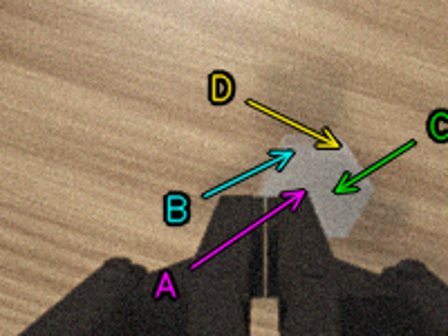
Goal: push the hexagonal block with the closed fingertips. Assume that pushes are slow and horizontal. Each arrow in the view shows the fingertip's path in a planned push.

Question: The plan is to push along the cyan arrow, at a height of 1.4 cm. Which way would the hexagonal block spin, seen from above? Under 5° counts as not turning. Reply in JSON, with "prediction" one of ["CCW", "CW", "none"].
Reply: {"prediction": "CW"}
